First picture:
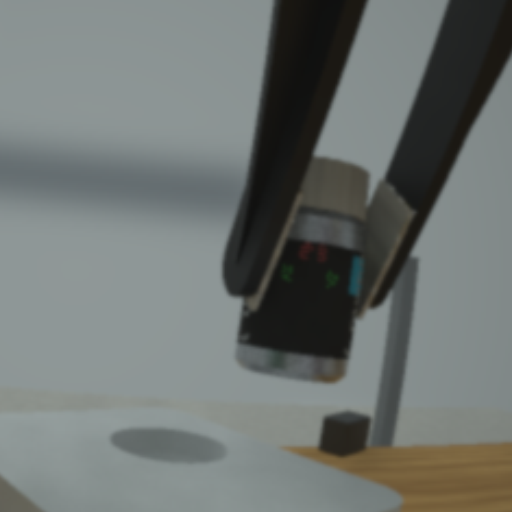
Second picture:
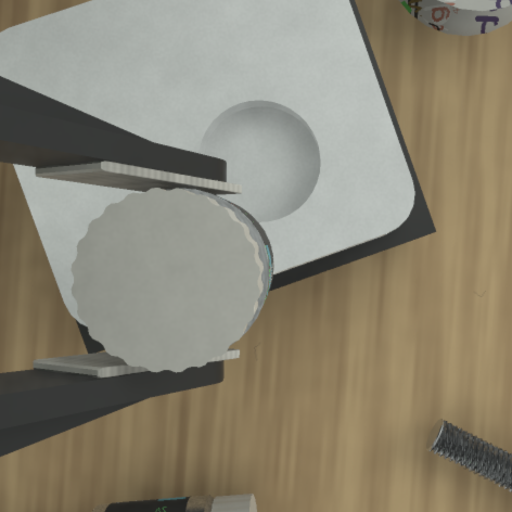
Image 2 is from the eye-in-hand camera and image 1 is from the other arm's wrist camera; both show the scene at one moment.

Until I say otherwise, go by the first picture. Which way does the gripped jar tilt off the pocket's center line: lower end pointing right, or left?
Left
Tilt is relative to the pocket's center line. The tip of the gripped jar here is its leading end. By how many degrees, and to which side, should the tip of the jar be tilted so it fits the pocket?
2° to the right
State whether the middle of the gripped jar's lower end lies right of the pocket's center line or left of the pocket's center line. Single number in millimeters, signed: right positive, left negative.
+27.1
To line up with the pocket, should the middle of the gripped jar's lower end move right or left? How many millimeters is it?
Left, 27.1 mm
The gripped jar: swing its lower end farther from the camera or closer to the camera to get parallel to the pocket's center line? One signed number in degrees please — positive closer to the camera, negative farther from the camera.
-4
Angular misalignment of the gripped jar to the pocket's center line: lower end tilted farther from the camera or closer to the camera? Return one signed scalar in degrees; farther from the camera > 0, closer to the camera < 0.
-4
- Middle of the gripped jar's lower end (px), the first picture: [289, 374]
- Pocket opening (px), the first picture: [169, 444]
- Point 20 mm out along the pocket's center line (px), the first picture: [179, 366]
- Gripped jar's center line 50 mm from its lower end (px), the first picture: [316, 174]
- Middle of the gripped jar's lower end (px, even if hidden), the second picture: [208, 263]
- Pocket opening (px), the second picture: [259, 161]
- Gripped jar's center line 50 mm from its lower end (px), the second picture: [168, 280]
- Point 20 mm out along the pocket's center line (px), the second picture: [251, 146]
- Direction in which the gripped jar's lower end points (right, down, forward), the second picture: [-0.10, -0.07, 0.99]
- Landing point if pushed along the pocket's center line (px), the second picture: [222, 264]
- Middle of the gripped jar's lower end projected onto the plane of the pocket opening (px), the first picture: [276, 455]
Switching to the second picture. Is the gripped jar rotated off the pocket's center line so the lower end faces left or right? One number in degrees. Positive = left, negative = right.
+3
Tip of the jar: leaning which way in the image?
Left
